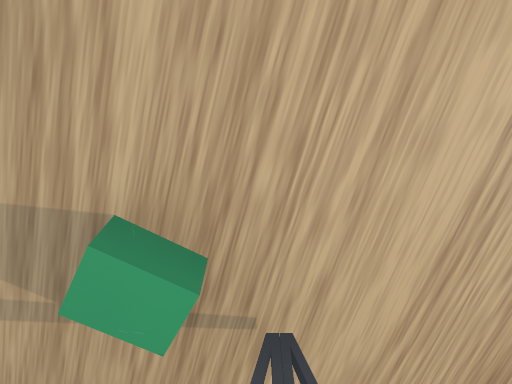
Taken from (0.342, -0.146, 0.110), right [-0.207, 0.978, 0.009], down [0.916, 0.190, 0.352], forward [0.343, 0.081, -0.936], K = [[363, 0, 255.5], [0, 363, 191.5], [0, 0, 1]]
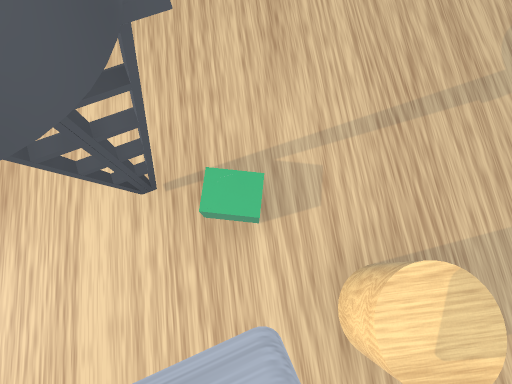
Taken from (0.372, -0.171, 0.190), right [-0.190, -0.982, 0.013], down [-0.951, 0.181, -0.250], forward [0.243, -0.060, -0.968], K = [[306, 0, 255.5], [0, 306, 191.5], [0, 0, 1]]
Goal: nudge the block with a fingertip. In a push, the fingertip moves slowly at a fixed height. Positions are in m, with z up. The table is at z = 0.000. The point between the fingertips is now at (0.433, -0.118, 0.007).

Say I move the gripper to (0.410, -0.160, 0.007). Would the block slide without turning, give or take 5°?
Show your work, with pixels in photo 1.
The push goes from (278, 338) to (168, 263).
In photo 1, it goes mostly left.
The center of mass is at (138, 284). Projected to the push's height, it's at (141, 278).
The push's line passes above the center of mass.
Pushing left, above the center of mass, turns it counterclockwise.
Answer: No
